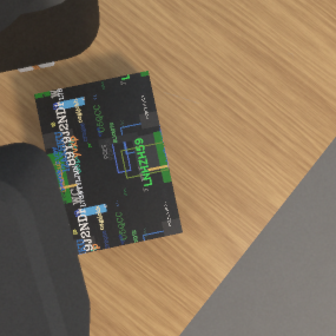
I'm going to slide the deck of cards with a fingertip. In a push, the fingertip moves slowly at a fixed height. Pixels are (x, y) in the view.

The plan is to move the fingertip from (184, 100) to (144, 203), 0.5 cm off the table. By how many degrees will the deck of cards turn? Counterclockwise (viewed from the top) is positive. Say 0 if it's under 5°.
-21
